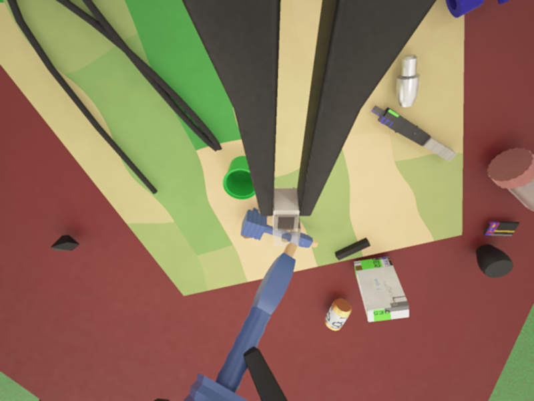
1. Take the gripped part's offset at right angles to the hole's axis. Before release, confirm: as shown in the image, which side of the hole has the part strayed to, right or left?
Right
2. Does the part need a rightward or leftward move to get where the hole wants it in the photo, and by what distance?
Leftward, 2 mm
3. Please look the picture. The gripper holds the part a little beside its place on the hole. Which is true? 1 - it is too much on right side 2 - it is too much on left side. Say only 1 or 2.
1
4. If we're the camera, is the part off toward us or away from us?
away from us
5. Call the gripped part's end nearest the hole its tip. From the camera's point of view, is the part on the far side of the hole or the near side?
The far side
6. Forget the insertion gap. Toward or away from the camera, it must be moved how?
Toward the camera
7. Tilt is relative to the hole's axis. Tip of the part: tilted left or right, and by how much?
Right by 26°
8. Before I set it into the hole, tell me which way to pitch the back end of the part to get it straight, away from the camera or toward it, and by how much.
Toward the camera by 3°
